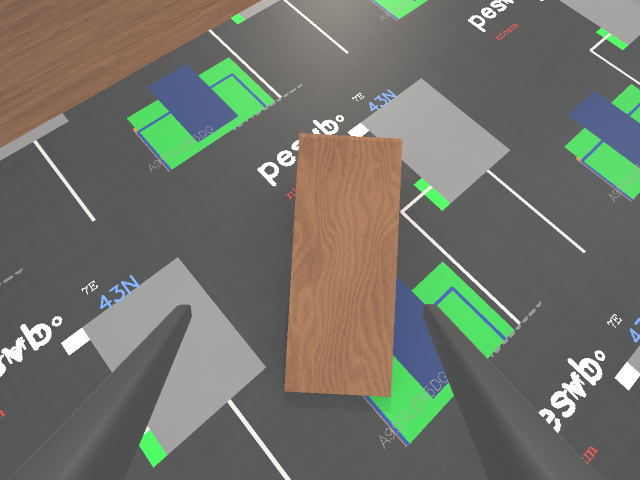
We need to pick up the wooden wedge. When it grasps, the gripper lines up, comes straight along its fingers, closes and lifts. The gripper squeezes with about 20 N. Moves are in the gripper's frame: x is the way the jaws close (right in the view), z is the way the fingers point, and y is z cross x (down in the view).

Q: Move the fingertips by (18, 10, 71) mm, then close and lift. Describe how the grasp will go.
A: It's held firmly, and lifts cleanly.

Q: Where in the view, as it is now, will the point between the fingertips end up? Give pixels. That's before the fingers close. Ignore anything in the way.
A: (346, 246)

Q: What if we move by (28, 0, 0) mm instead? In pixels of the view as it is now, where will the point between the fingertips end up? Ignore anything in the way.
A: (401, 310)

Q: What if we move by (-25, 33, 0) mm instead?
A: (232, 395)

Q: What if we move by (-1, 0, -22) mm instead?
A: (304, 358)

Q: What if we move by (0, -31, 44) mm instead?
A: (308, 175)

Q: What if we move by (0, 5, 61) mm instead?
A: (308, 243)

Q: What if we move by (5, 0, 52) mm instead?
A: (319, 242)

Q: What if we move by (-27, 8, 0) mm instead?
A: (220, 331)
